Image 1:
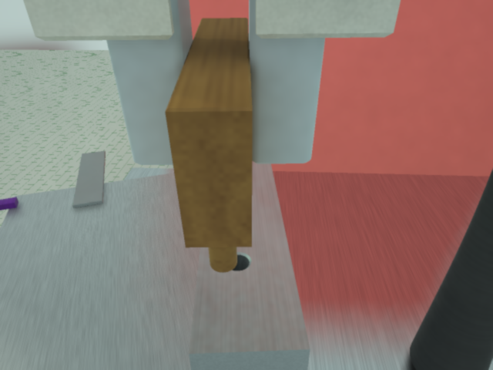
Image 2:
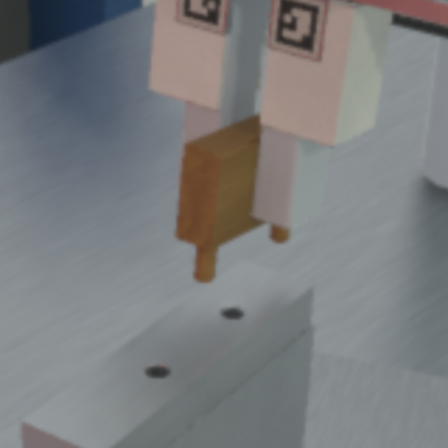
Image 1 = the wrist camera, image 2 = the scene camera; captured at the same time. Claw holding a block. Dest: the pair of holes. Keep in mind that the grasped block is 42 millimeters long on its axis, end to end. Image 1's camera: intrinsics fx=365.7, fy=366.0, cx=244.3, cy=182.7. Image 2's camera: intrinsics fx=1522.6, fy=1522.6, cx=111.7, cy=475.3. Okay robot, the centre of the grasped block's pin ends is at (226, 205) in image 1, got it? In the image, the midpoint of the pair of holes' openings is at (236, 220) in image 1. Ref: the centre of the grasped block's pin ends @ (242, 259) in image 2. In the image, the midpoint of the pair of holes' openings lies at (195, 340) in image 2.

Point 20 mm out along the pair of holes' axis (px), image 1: (235, 170)
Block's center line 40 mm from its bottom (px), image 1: (219, 58)
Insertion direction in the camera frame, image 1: [0.01, 0.86, 0.51]
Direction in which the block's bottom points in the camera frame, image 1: [0.01, 0.80, 0.59]
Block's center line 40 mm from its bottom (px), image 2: (258, 131)
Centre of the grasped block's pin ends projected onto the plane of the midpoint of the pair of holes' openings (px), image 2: (239, 315)
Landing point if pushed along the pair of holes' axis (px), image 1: (228, 260)
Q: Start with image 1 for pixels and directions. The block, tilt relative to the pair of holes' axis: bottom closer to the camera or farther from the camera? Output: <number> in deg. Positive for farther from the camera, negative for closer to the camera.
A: +6
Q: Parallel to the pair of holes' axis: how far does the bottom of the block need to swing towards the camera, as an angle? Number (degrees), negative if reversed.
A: +6
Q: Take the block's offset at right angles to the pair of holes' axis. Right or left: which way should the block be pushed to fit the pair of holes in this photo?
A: It should be pushed to the right.
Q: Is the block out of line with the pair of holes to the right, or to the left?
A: left
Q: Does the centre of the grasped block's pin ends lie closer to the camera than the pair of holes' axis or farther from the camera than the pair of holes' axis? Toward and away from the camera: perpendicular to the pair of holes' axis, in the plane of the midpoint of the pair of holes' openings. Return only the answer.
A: Closer
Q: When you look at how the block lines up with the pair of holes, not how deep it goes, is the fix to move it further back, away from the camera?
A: Yes
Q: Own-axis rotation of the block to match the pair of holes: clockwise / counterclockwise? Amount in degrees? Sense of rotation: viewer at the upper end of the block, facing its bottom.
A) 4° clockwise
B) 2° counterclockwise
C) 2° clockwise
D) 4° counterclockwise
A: B
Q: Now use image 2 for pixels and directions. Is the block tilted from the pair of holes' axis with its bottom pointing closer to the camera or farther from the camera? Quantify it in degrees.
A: Closer, 5°
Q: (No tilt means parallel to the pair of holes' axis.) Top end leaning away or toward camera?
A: away
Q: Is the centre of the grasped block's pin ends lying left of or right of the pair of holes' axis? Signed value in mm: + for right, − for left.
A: +13
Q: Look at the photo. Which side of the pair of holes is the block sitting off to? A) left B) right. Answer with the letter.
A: B
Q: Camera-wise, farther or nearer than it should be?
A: Farther
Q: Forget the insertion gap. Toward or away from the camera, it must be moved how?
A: Toward the camera
